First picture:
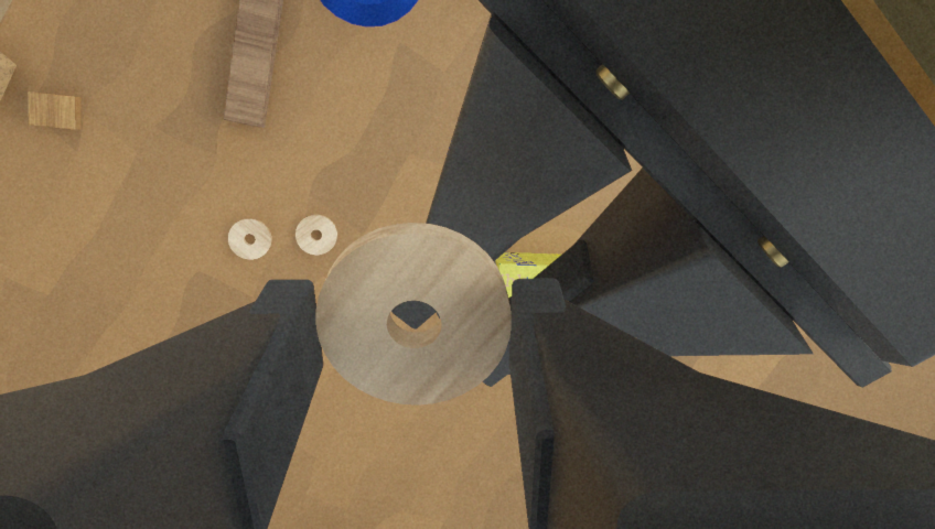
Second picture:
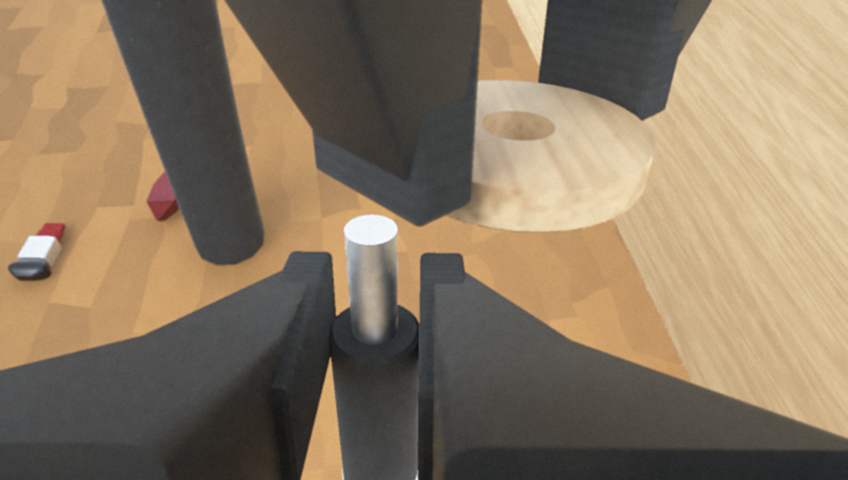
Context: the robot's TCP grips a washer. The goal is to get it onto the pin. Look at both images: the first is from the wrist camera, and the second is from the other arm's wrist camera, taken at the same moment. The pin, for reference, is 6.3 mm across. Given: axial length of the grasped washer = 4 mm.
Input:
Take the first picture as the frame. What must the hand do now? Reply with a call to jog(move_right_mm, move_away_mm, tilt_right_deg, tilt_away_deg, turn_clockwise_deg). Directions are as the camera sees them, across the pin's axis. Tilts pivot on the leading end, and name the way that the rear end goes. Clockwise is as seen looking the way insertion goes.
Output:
jog(8.2, 13.8, 0, 0, 0)
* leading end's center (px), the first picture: (415, 309)
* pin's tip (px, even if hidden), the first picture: (470, 351)
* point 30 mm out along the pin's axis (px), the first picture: (476, 486)
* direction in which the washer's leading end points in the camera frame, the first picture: [-0.02, -0.40, 0.91]
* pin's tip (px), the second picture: (370, 229)
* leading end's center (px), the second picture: (513, 163)
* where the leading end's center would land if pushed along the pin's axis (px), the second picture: (501, 257)
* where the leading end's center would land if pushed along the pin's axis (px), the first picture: (420, 273)
